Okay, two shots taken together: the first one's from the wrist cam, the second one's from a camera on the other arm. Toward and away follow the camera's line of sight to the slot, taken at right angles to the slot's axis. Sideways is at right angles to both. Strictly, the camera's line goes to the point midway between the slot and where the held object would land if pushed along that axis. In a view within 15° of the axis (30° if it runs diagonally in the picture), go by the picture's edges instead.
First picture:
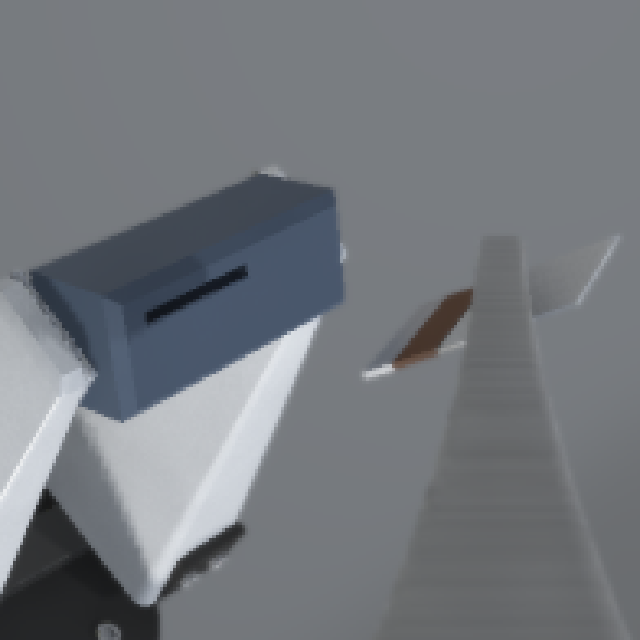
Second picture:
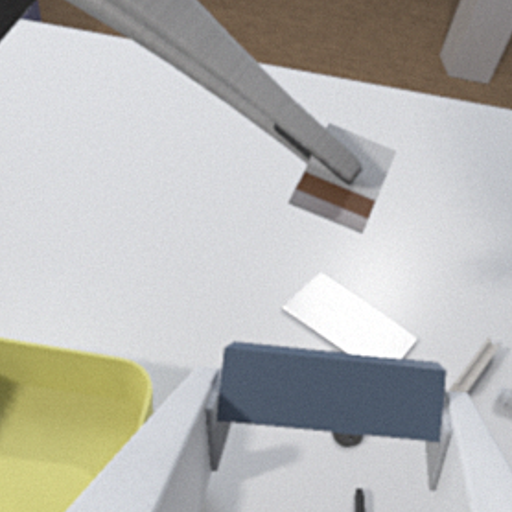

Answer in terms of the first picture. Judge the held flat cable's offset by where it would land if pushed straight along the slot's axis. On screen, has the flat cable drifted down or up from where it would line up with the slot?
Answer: Up
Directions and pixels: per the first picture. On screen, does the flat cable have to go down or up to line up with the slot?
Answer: Down
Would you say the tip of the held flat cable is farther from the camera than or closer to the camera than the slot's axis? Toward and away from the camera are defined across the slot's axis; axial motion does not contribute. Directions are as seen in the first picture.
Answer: farther
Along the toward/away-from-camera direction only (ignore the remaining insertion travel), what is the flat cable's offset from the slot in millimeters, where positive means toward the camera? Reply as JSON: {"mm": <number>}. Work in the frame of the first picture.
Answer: {"mm": -2}
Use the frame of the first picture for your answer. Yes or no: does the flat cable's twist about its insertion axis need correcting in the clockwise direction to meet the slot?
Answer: Yes
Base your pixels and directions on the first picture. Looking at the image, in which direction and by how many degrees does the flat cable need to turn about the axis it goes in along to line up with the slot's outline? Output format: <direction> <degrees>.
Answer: clockwise 5
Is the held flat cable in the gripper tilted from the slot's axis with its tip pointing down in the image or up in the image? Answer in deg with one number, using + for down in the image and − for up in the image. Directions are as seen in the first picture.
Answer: 28
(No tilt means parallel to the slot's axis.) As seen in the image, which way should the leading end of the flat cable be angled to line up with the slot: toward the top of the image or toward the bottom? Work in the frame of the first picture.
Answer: top
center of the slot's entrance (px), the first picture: (199, 293)
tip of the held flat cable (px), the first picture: (393, 341)
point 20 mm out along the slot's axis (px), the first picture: (316, 328)
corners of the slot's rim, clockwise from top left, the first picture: (146, 312), (247, 264), (249, 275), (148, 324)
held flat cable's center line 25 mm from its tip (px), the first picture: (578, 276)
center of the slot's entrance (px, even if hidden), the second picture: (302, 352)
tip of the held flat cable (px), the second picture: (325, 218)
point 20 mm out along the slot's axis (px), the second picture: (312, 262)
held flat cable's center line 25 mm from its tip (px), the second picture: (359, 144)
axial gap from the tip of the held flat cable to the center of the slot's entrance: 30 mm
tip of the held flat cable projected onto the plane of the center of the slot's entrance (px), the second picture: (312, 353)
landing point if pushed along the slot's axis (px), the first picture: (210, 289)
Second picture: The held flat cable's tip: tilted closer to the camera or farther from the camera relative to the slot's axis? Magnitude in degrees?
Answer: closer, 25 degrees
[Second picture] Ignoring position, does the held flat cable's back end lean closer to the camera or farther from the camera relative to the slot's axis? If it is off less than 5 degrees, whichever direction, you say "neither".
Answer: farther
